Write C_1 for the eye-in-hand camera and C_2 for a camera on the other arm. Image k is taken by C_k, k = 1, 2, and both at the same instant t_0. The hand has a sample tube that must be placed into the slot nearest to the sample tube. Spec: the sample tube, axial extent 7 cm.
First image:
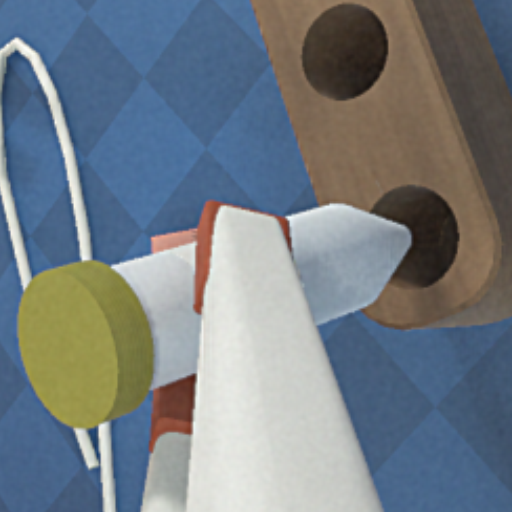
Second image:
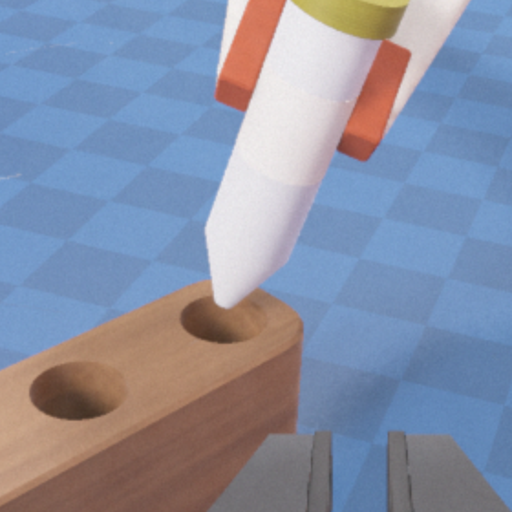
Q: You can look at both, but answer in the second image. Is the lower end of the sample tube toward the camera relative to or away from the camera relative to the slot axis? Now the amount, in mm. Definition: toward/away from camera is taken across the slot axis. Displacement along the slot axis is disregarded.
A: 0.3 mm away
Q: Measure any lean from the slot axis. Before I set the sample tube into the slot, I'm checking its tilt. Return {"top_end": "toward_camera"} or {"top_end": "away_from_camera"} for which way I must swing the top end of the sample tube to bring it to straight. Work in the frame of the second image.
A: {"top_end": "away_from_camera"}
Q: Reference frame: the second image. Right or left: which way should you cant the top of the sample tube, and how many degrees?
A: Left, 16 degrees
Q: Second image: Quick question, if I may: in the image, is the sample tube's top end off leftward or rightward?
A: It is off 16° rightward.
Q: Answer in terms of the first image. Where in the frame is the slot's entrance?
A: (410, 237)
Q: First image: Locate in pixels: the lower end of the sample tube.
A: (401, 237)
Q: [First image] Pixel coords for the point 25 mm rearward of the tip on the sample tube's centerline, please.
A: (303, 270)
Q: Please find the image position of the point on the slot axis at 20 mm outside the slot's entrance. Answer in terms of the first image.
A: (353, 232)
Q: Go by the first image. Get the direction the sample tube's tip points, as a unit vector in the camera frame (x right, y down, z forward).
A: [0.70, -0.13, 0.70]
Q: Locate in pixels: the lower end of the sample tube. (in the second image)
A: (224, 300)
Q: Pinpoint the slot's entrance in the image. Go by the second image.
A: (224, 318)
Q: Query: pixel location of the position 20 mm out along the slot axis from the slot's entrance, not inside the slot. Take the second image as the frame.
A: (225, 231)
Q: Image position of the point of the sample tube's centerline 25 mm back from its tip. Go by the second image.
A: (264, 200)
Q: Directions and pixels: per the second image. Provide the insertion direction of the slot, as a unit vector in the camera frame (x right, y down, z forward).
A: [-0.09, 0.79, 0.61]
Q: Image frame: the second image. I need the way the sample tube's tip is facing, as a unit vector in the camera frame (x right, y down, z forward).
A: [-0.37, 0.70, 0.61]
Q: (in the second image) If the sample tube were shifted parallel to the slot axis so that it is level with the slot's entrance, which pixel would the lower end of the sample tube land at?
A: (224, 317)
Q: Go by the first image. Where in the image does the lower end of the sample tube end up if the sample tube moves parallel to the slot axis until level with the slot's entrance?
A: (411, 238)
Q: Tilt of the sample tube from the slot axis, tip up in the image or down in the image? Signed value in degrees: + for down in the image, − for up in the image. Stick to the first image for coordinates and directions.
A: -14
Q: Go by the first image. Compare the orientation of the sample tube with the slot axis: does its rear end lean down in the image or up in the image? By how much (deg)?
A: 14° down
